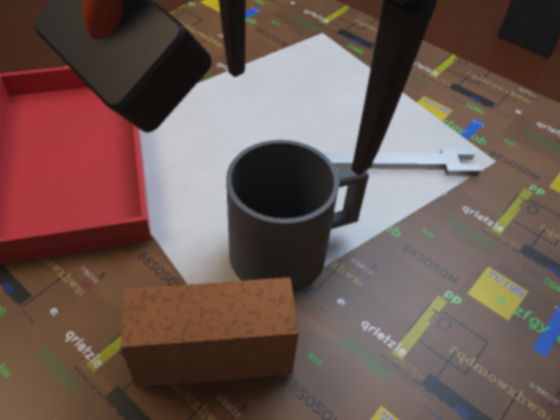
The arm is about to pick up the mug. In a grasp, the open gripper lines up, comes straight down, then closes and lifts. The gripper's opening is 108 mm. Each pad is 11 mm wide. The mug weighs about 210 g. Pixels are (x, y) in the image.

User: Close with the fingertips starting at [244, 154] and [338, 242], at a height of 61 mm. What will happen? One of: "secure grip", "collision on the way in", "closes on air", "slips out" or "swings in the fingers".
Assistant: secure grip
